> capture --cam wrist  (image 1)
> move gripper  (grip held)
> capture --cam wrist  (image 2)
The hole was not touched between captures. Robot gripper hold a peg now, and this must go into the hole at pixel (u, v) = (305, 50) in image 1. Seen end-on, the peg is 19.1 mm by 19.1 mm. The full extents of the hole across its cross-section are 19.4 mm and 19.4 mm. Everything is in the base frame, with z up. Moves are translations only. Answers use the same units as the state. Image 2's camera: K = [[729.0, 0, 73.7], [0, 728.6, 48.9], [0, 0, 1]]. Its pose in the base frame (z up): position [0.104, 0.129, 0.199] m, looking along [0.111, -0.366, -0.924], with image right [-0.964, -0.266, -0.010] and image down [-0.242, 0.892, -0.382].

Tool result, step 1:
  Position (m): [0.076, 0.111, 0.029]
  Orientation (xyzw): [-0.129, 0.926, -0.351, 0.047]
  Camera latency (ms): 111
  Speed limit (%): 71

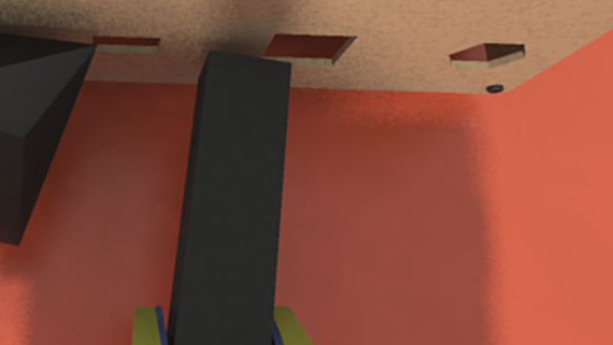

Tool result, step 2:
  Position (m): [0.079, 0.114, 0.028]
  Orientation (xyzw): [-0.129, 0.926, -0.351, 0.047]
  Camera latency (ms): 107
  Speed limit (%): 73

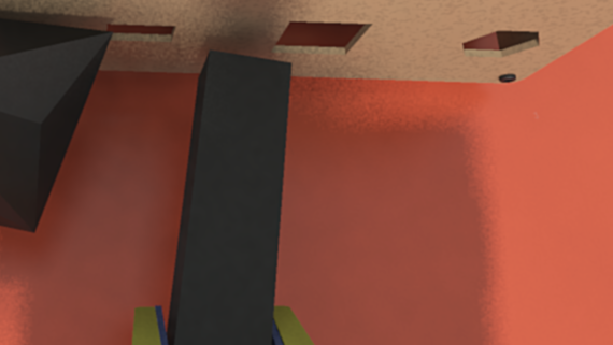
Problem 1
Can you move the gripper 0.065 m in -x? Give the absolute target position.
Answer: [0.014, 0.114, 0.028]
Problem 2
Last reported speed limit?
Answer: 73%
